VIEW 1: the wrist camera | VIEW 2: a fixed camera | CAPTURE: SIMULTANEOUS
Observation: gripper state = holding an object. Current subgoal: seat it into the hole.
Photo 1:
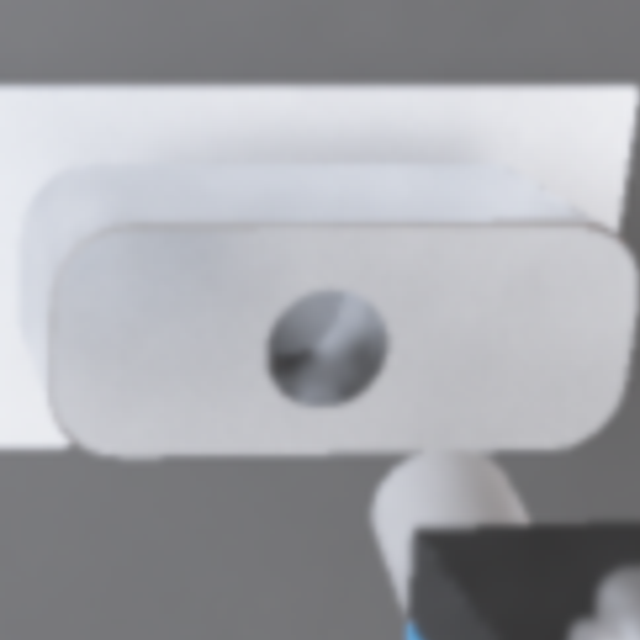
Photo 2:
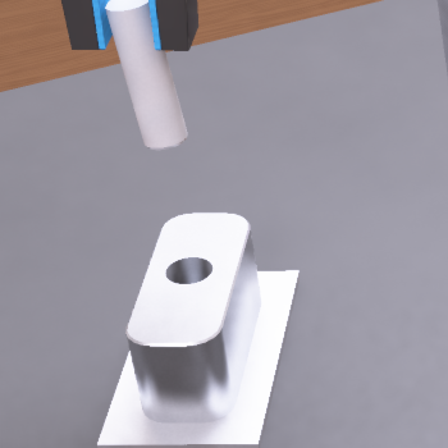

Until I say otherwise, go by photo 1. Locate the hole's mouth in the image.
(327, 349)

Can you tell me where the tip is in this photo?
(440, 504)

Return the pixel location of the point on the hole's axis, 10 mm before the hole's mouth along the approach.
(350, 377)

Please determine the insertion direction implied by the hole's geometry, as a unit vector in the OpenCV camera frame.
[-0.08, -0.36, 0.93]

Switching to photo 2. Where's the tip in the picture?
(166, 141)

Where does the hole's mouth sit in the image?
(189, 270)

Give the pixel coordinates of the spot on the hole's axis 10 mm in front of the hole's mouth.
(184, 244)

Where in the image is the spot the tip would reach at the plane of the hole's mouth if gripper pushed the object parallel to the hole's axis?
(189, 267)

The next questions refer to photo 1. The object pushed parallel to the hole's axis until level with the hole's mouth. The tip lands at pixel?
(314, 350)

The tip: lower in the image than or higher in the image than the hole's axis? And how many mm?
0 mm

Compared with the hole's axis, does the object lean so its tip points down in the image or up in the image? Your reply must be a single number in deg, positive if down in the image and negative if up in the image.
-6

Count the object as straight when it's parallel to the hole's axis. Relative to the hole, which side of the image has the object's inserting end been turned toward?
Right

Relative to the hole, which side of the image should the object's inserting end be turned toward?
Left

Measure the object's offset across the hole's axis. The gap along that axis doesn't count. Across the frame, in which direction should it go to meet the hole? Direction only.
right

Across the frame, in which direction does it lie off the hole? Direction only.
left
